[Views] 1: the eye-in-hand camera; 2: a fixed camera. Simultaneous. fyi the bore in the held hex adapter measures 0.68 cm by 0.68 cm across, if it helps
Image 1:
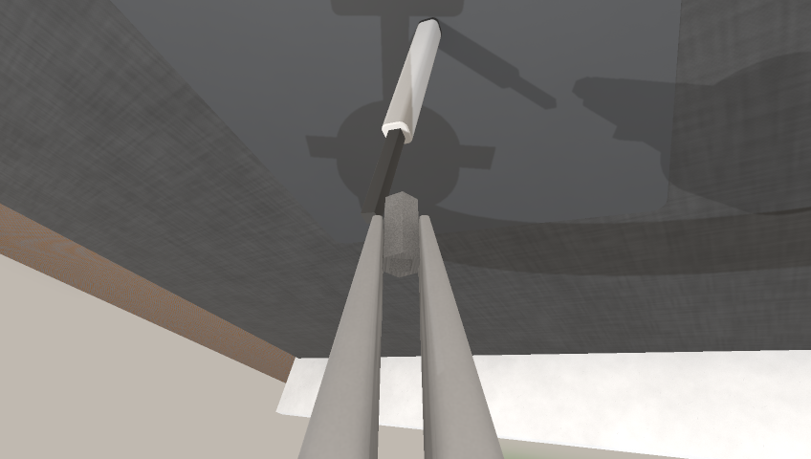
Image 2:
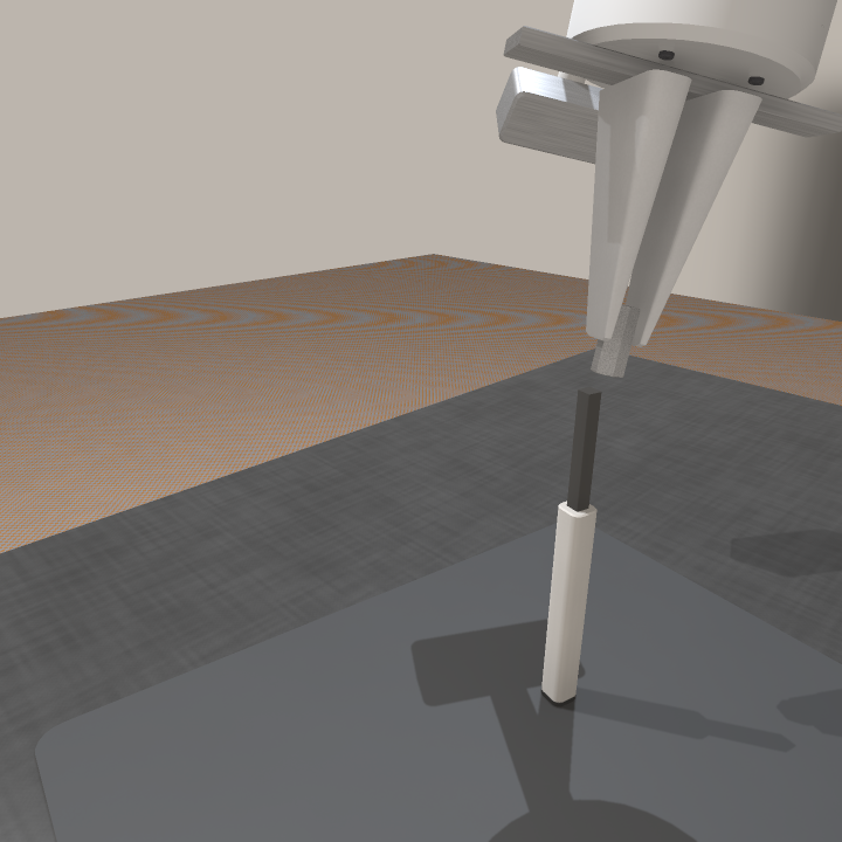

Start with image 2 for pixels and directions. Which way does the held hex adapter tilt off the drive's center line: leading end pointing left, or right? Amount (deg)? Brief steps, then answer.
Leading end at [606, 373]
20 mm back along its center line: [619, 323]
If it were straight, that would be at [612, 323]
The difference has a component of 7.2 px right
At about 2.72 px/mm, that's 7.2 / 2.72 = 2.6 mm
Its tail end leans asin(2.6 / 20) = 7° that way, so its leading end points left
Final answer: 7° left
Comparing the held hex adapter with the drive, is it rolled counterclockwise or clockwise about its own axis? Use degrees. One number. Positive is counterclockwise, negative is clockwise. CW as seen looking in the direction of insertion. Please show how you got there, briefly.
Across its leading end, its midline runs from [593, 371] to [619, 376]
Matched to the drive, that would run from [596, 372] to [616, 374]
So it's rolled about 25° clockwise
Final answer: -25
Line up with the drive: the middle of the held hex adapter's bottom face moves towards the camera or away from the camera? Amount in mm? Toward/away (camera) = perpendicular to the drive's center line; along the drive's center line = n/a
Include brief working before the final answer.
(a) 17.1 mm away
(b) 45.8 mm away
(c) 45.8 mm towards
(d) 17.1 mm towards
Image 2: leading end at [606, 373], drive at [589, 390]
Image 1: leading end at [400, 204], drive at [370, 218]
Let g be the gap along the axis, d the offset away from image 2's camera, and s the offset to the right in image 2
s ≈ 5.5 mm
In image 2 it looks 7.0 mm out along the axis: 0.95 g + 0.33 d = 7.0
In image 1 it looks -7.8 mm out along the axis: 0.82 g - 0.56 d + 0.11 s = -7.8
Solving: g = 1.4 mm, d = 17.1 mm
Final answer: d
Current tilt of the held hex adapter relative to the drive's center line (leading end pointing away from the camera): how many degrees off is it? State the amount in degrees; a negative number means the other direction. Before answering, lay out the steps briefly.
If it were straight, the held hex adapter would be seen about 72° from end-on
It's seen about 84° from end-on
Its tail end leans 84 - 72 = 12° away from the camera, so its leading end points towards the camera
Final answer: -12
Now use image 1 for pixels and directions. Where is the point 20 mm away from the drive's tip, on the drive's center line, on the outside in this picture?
[356, 262]
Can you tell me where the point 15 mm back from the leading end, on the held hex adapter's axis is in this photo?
[400, 236]
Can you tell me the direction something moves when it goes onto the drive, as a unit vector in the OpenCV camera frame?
[0.20, -0.80, 0.57]
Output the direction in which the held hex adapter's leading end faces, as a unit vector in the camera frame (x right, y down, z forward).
[0.00, -0.74, 0.67]
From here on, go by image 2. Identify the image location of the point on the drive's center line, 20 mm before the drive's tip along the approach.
[595, 338]
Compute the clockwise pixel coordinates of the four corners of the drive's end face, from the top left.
[577, 389], [590, 386], [602, 391], [589, 394]
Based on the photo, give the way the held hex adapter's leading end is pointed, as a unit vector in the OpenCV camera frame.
[-0.18, 0.96, 0.23]
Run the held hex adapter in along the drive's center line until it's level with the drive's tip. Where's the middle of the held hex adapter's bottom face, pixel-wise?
[606, 377]
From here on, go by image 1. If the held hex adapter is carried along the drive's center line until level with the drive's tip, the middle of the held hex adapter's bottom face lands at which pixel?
[401, 200]
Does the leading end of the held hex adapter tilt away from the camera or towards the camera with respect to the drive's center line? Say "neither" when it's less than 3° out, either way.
Away
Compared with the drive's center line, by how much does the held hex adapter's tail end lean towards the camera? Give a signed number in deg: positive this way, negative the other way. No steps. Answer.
9
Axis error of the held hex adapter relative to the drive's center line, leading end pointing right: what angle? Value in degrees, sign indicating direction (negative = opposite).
-10
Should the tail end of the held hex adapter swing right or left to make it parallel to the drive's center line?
Left
